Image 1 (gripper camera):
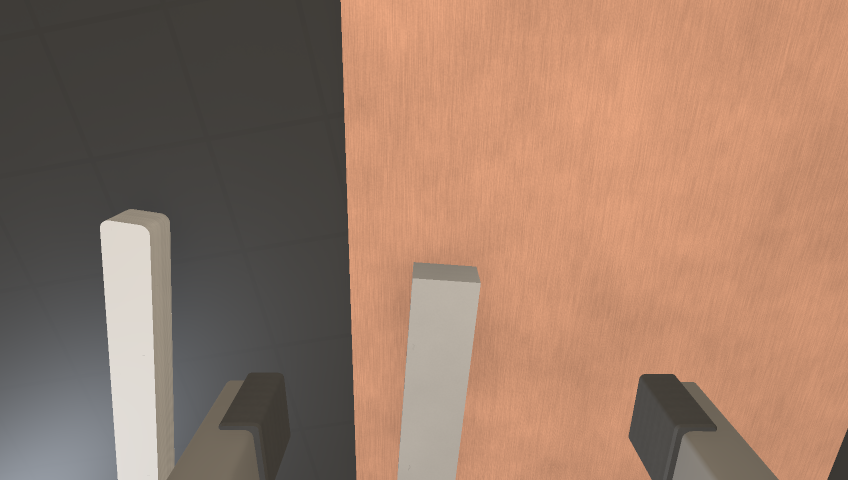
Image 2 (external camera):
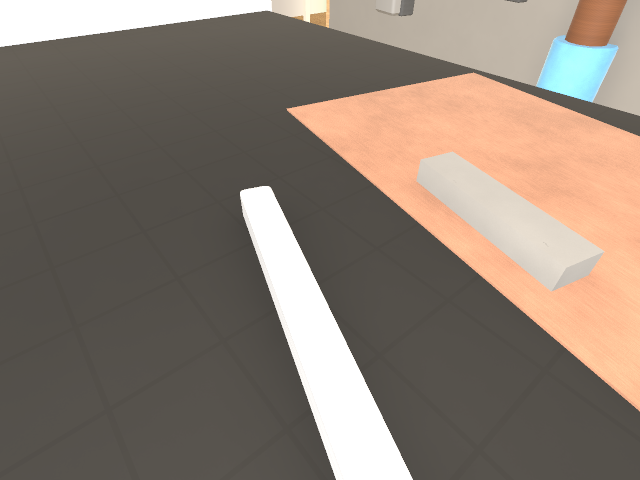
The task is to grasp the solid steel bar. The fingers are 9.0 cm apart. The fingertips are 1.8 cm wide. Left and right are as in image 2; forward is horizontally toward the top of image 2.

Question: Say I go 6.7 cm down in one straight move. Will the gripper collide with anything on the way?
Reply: No
